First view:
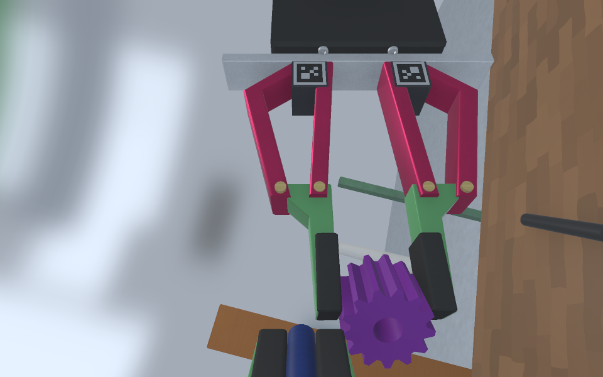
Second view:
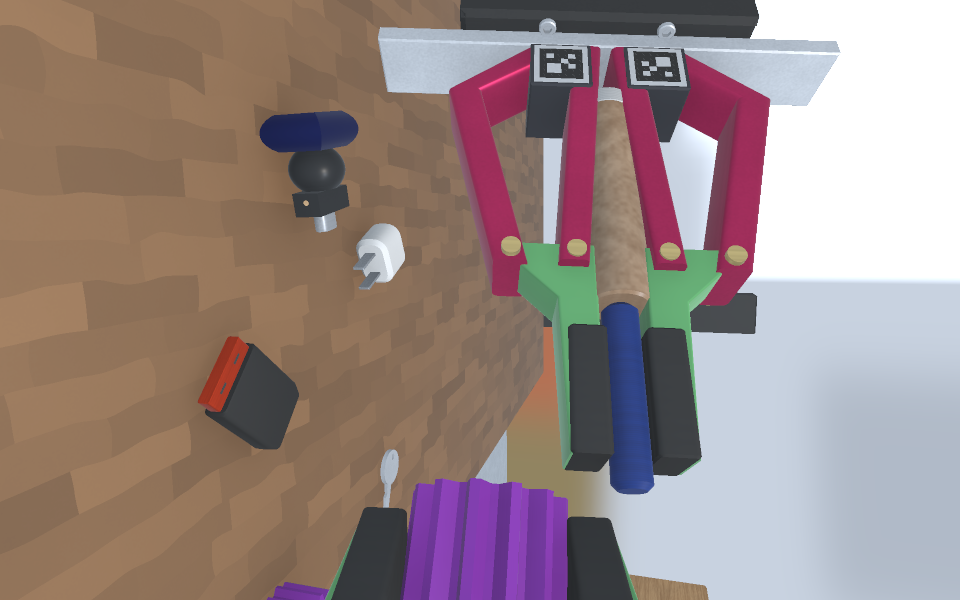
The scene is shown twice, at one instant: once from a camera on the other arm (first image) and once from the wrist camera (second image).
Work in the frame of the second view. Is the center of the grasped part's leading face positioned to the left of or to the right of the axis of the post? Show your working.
Leading end at (490, 497), post at (632, 491)
Gap along the axis ≈ 2.3 mm
Pushed straight on, it lands at (490, 484)
Its miss has a component of 142.0 px to the left
Scale that way ≈ 5.14 px/mm
Offset = 142.0 / 5.14 = 27.6 mm
Answer: left

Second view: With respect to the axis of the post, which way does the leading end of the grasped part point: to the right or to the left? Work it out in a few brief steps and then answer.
Leading end at (490, 497)
10 mm back along its center line: (486, 552)
If it were straight, that would be at (487, 552)
The difference has a component of 1.5 px to the left
At about 5.3 px/mm, that's 1.5 / 5.3 = 0.3 mm
Its rear end leans asin(0.3 / 10) = 2° that way, so its leading end points to the right
Answer: right

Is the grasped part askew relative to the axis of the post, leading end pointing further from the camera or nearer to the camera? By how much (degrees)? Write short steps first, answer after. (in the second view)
If it were straight, the grasped part would be seen about 80° from end-on
It's seen about 79° from end-on
Its rear end leans 80 - 79 = 1° nearer to the camera, so its leading end points further from the camera
Answer: further, 1°

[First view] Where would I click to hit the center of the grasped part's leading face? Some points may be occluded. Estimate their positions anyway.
(388, 330)

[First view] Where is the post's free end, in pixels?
(301, 333)

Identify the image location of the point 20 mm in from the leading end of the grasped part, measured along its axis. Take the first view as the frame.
(377, 294)

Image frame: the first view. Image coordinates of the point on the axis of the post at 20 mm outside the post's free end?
(301, 297)

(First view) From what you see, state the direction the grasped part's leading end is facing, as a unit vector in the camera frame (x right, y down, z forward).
[-0.03, 0.29, -0.96]

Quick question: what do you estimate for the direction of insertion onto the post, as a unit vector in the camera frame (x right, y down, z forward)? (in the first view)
[0.00, 0.27, -0.96]

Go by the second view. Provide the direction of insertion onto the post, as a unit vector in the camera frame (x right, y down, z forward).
[0.05, -0.87, 0.48]

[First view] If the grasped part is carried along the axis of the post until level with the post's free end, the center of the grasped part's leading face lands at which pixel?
(389, 335)

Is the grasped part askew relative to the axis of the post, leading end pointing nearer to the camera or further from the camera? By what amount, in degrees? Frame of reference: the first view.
further, 1°
